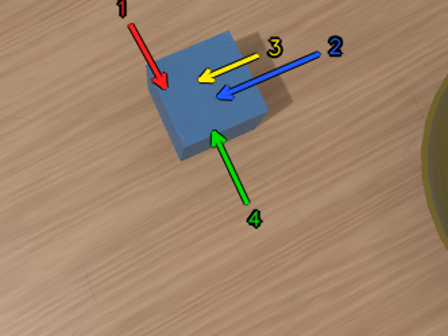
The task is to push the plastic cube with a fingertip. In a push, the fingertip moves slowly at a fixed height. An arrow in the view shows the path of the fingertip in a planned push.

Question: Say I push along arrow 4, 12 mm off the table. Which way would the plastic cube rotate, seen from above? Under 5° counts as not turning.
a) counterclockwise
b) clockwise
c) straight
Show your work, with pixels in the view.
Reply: The push goes from (246, 202) to (214, 132).
In the view, it goes mostly up.
The center of mass is at (203, 99). Projected to the push's height, it's at (202, 104).
The push's line passes through the center of mass.
Pushing up, through the center of mass, slides it with almost no turn.
Answer: c
